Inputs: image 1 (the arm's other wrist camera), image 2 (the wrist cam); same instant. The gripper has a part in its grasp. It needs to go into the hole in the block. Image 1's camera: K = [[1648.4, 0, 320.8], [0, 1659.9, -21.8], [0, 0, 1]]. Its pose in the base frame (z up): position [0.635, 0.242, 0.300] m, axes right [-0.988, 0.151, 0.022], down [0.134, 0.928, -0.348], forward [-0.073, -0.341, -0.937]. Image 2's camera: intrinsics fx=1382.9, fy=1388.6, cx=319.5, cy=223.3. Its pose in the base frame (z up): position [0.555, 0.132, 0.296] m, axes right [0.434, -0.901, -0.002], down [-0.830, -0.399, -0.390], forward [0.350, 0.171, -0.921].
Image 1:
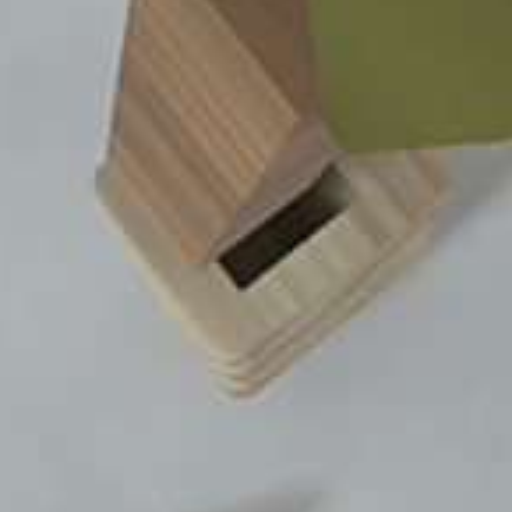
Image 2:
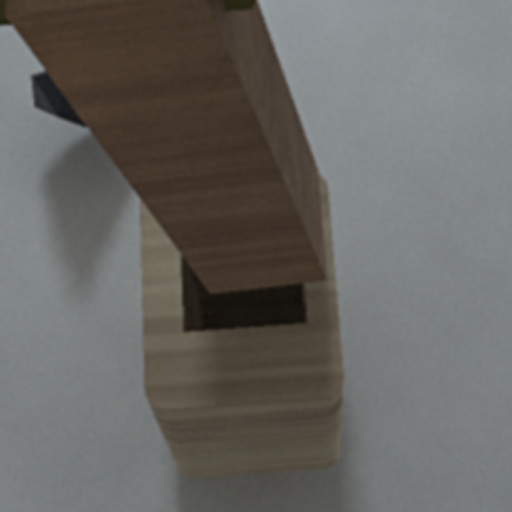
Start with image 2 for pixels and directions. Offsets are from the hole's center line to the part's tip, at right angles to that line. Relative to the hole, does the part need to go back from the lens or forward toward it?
Forward toward the lens, 4.6 mm.

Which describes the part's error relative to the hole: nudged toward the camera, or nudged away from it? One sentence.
It's nudged away from the camera.

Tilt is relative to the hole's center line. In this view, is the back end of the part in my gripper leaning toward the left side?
Yes

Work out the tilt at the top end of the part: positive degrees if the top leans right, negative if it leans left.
-8°

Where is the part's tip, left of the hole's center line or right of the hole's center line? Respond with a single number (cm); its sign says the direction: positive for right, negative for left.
0.50

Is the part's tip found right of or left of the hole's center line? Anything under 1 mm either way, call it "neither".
Right

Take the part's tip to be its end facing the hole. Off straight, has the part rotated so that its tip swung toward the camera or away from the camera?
Away from the camera

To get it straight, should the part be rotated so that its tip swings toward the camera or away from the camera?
Toward the camera
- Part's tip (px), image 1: (208, 171)
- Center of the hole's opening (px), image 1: (254, 185)
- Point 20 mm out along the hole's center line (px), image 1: (252, 152)
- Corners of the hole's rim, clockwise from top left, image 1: (148, 173), (267, 83), (360, 197), (240, 292)
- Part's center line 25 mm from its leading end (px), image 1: (224, 138)
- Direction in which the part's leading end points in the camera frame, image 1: [-0.15, 0.29, 0.95]
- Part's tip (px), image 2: (264, 230)
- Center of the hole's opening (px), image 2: (242, 269)
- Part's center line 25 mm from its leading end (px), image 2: (240, 183)
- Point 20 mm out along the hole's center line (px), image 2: (236, 228)
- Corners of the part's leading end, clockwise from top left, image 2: (204, 182), (318, 169), (327, 280), (210, 293)
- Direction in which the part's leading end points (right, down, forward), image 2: [0.13, 0.32, 0.94]
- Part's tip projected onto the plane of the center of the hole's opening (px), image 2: (266, 243)
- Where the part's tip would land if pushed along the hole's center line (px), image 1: (209, 181)
